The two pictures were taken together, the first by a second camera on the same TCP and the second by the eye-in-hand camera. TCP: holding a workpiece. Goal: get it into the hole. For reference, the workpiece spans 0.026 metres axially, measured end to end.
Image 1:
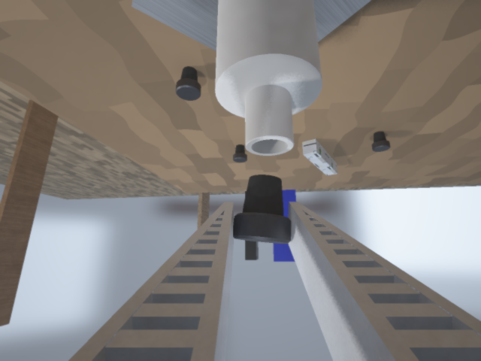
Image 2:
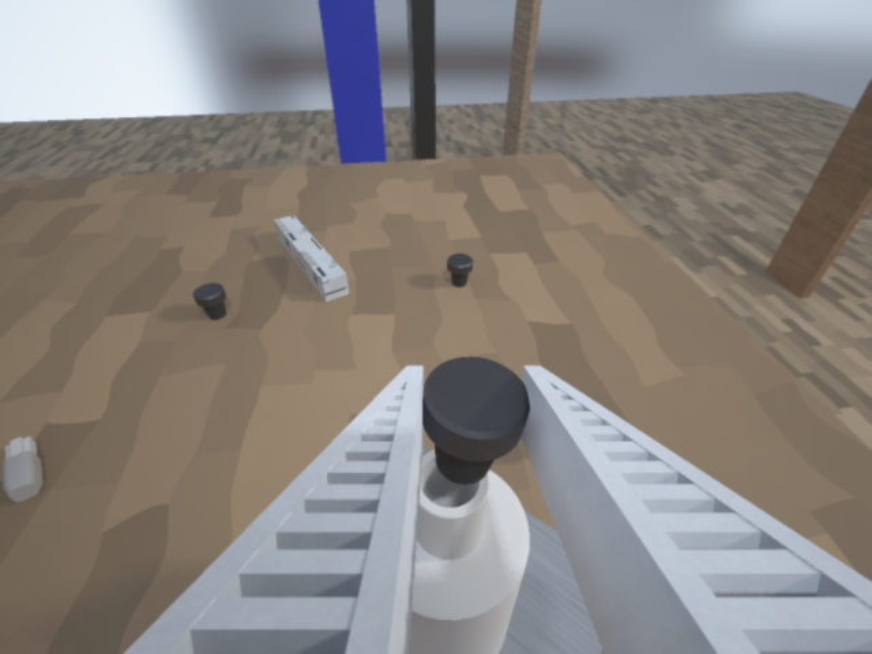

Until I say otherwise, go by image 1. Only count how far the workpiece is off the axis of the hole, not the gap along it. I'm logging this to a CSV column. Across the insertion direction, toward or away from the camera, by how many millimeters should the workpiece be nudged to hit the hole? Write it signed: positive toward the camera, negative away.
-5
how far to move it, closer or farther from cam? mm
farther, 5 mm
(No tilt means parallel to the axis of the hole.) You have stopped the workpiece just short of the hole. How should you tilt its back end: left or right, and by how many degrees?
Right, 5°
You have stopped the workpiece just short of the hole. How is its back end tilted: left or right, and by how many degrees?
Left, 5°
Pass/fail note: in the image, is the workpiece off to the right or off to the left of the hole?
Off to the left
